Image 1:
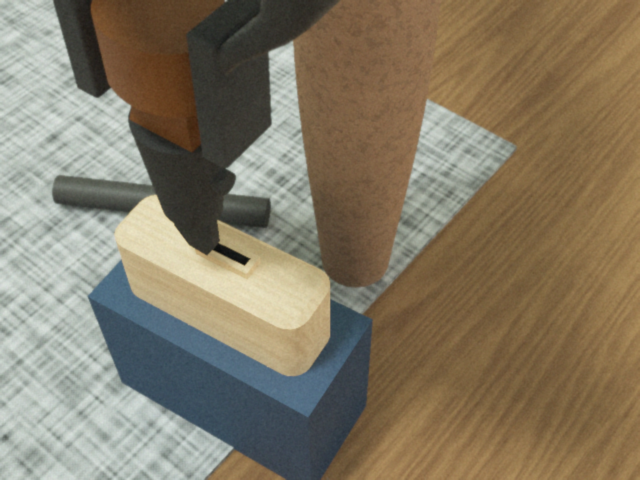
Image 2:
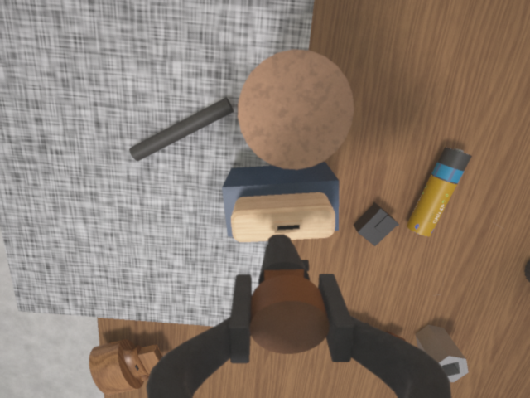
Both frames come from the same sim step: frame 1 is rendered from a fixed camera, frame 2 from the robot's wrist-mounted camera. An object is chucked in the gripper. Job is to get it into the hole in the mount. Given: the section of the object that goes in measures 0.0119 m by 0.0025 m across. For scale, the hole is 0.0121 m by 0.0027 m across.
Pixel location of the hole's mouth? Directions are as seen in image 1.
[227, 252]

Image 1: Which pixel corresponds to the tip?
[199, 248]

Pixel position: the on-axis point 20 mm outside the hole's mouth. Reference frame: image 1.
[219, 199]

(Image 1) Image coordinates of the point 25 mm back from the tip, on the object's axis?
[188, 181]

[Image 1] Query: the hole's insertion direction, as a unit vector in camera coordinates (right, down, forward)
[0.01, 0.61, 0.79]

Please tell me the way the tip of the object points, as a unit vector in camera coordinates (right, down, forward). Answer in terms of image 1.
[-0.01, 0.61, 0.80]

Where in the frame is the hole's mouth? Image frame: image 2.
[288, 227]

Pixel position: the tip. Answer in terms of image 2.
[278, 235]

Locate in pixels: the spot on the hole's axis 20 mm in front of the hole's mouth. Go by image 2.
[290, 244]

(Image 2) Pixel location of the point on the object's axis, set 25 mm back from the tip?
[281, 258]

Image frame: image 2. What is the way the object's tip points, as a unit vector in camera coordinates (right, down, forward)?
[-0.01, -0.33, 0.95]

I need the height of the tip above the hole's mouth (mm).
1.7

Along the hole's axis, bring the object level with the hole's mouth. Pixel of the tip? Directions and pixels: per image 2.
[278, 234]

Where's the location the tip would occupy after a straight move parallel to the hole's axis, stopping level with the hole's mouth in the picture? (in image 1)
[200, 253]

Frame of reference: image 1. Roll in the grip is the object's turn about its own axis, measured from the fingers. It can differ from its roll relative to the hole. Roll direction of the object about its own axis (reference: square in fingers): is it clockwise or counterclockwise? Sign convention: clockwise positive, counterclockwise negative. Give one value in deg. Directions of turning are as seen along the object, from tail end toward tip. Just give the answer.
-1

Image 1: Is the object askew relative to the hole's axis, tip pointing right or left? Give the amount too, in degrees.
1° left

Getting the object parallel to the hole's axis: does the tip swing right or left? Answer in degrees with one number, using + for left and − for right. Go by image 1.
-1

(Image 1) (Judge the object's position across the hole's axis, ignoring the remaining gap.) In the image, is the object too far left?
Yes

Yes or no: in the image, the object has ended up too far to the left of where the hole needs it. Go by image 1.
Yes

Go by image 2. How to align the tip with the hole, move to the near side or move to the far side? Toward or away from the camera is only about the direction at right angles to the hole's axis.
Near side
